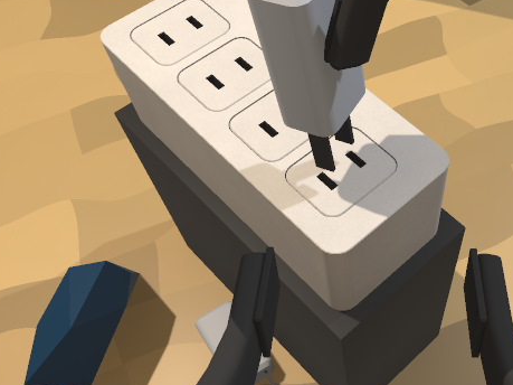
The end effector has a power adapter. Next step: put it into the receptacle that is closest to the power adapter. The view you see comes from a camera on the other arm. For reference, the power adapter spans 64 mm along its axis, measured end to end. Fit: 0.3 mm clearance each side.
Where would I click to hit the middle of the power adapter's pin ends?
(335, 154)
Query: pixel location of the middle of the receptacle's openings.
(341, 169)
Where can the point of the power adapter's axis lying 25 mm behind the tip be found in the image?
(322, 94)
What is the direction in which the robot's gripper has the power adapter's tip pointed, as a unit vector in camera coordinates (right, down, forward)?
[0.07, 0.57, 0.82]
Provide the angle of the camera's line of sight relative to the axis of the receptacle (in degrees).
36
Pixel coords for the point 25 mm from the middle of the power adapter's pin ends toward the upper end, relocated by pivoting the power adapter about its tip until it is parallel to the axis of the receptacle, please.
(330, 100)
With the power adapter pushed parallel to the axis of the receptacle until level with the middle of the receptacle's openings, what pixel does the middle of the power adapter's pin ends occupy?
(336, 165)
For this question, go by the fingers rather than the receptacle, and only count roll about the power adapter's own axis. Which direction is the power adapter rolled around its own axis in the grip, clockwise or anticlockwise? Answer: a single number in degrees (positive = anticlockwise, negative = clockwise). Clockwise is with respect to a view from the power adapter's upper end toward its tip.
25
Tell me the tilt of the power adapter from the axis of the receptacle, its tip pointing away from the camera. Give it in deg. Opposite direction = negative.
-7
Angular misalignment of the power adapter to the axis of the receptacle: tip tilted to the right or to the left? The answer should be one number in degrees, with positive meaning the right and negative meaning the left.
5
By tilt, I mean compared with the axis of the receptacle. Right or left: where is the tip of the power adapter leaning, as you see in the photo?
right
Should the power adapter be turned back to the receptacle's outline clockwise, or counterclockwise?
clockwise
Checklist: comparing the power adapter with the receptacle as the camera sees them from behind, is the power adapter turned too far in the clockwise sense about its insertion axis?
No
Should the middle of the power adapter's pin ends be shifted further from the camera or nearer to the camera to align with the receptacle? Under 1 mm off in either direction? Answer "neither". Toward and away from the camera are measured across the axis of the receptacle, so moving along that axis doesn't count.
Nearer
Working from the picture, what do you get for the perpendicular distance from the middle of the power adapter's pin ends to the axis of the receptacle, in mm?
2.3
